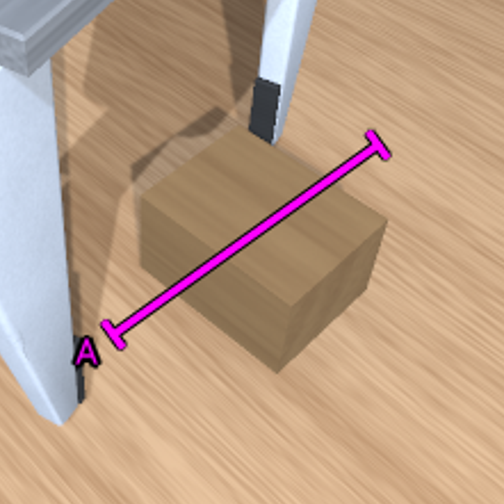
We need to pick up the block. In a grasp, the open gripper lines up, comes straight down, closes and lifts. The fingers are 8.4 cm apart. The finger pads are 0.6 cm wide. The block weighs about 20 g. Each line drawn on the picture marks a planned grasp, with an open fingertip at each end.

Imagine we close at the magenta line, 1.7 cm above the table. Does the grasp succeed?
Yes.
